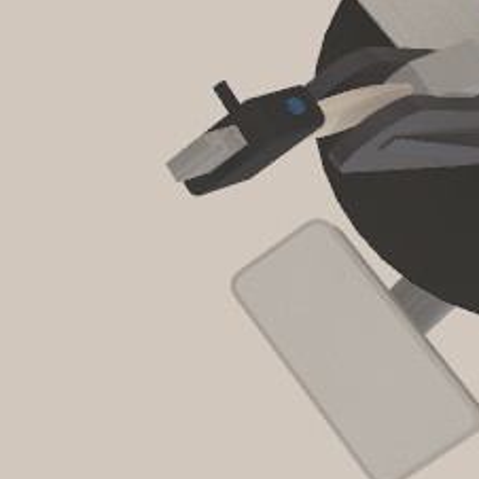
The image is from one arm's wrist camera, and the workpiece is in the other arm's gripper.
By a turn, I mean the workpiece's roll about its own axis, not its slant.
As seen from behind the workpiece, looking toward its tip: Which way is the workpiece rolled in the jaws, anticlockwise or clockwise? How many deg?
Anticlockwise, 6°
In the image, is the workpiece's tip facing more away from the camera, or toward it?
Toward
